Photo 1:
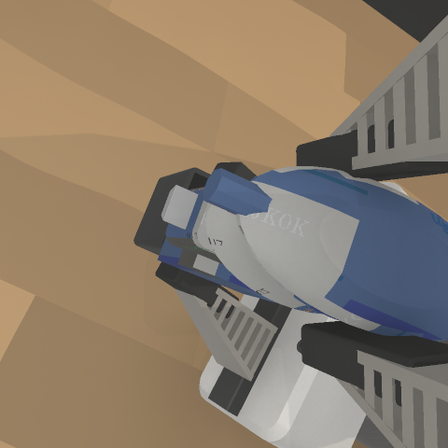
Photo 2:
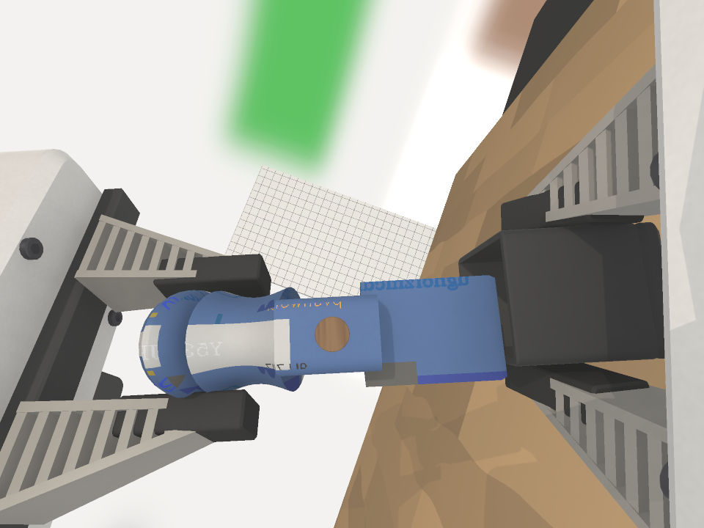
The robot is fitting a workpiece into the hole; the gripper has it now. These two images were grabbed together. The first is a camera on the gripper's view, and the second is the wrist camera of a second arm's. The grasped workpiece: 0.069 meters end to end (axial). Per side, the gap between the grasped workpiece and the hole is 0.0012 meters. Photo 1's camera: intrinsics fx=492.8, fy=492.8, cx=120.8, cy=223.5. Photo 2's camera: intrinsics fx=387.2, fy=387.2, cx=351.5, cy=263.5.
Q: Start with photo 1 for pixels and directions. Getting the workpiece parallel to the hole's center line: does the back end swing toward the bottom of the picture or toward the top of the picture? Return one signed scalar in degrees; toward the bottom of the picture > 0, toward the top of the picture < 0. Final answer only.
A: 0.0
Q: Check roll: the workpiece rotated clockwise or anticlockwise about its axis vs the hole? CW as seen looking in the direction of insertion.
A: Anticlockwise
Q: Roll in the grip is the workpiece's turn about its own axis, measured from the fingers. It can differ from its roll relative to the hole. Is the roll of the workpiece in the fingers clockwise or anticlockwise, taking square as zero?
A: Clockwise
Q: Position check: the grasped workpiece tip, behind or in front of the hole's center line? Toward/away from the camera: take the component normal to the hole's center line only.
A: In front
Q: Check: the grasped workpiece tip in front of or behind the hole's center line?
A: In front
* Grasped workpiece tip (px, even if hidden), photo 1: (211, 244)
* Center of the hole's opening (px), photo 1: (225, 228)
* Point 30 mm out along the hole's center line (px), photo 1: (282, 229)
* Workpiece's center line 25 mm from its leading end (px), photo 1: (254, 247)
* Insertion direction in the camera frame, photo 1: [-0.24, 0.01, 0.97]
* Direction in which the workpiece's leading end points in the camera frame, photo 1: [-0.24, 0.01, 0.97]
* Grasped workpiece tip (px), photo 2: (480, 328)
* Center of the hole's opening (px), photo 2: (481, 301)
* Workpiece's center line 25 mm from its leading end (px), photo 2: (372, 333)
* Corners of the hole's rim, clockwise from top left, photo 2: (459, 263), (499, 238), (514, 358), (467, 348)
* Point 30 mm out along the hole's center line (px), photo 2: (350, 308)
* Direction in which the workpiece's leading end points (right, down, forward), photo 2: [1.00, -0.06, -0.01]
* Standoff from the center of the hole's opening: 0 mm
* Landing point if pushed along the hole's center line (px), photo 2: (480, 328)
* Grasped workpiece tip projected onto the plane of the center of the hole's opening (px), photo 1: (211, 244)
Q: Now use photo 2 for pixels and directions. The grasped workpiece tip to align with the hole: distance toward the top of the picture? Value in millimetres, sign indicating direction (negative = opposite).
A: 6
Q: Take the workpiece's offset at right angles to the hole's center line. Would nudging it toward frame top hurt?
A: No
